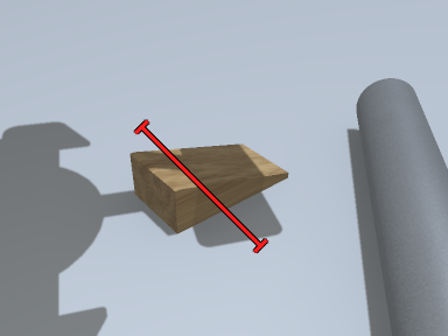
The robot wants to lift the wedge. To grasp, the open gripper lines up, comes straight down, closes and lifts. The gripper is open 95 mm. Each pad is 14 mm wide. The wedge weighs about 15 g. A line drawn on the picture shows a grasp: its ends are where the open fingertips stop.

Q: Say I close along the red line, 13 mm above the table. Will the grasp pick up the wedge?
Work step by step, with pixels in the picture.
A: Open fingertips: (141, 127) and (260, 245)
Way in: clear.
The fingers overlap it by 6 mm from their tips.
Width at the pads: 32 mm
Once gripped, the pads press on it about 5° from head-on.
Weight: about 15 g
Center of mass: (199, 179), 7 mm horizontally from the middle of where it's gripped
The pads can hold that.
Answer: Yes
